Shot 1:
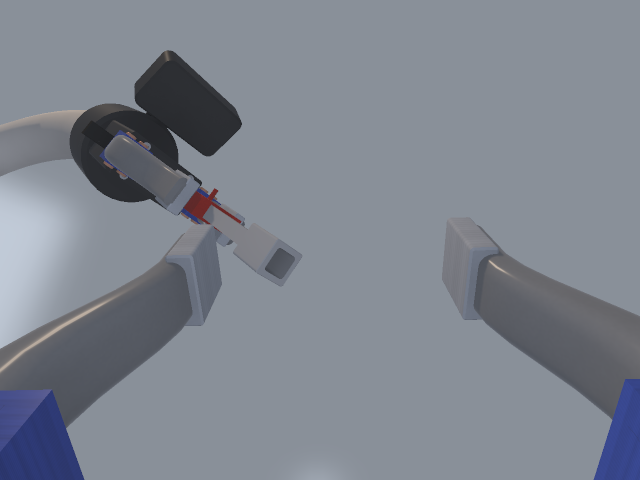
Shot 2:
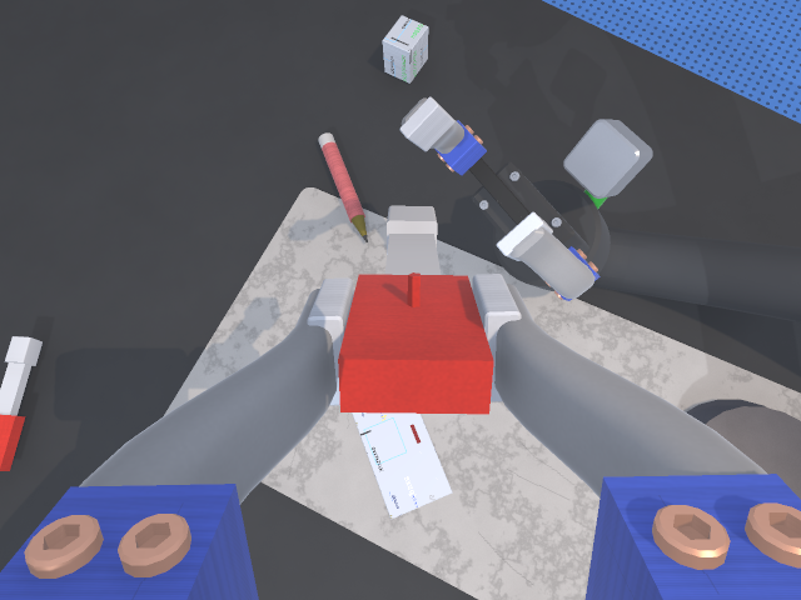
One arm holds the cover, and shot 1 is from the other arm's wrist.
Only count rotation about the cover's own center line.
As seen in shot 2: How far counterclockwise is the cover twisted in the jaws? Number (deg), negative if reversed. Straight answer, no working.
-2
